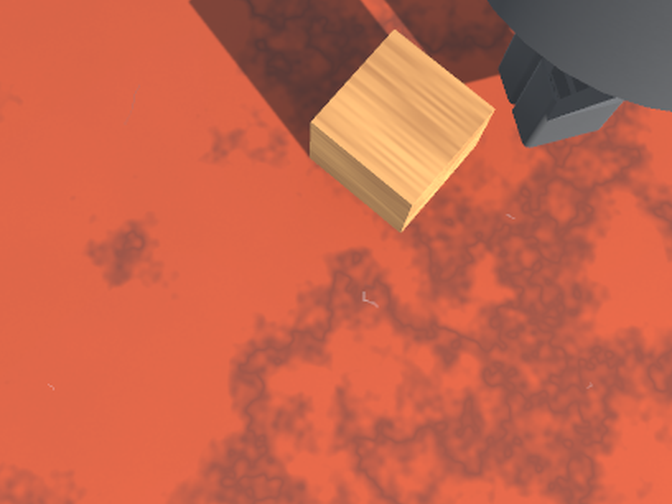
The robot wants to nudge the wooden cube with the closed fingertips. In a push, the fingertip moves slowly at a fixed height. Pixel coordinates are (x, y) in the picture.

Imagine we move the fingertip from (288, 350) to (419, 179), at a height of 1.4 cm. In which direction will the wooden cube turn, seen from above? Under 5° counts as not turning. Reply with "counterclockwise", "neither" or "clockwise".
counterclockwise
